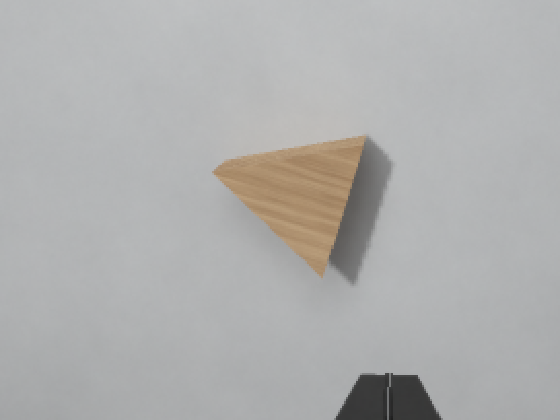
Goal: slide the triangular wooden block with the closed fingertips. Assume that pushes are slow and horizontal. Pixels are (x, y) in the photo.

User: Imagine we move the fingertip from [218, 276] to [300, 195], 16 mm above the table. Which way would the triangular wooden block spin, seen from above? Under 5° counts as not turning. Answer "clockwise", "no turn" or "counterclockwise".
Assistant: no turn
